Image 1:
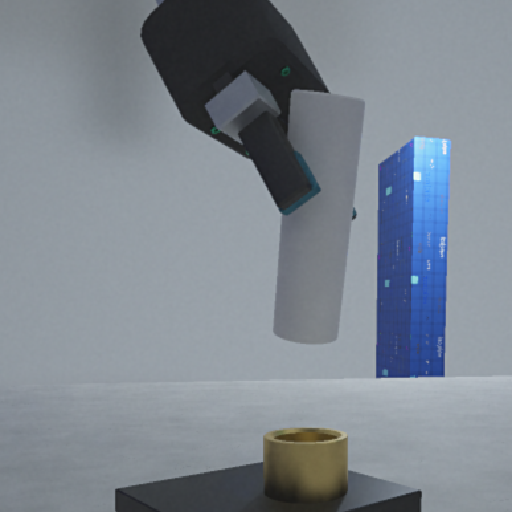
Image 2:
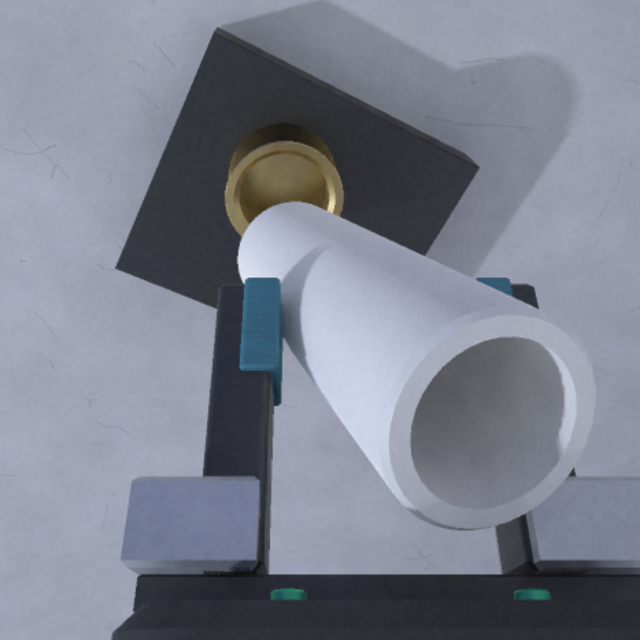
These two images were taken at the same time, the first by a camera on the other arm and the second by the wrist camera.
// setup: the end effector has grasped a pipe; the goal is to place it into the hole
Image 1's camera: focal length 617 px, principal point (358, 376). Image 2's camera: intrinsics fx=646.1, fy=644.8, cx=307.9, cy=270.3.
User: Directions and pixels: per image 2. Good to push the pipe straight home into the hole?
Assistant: No. Swing the pipe's rear end 13° to the left and 11° away from the viewer, pivoting on its tip. Shift the pipe 1.2 mm to the left. Then slide it straight in.
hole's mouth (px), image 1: (306, 434)
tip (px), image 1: (305, 333)
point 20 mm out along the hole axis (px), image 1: (306, 398)
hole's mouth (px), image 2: (284, 199)
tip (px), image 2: (293, 257)
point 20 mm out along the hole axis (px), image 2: (286, 218)
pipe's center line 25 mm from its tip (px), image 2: (316, 276)
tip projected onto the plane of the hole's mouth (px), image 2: (287, 199)
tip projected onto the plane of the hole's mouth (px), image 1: (305, 435)
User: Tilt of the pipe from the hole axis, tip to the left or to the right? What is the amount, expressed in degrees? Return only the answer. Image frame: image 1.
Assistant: 5° left
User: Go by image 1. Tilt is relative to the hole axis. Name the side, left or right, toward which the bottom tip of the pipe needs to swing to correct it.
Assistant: right
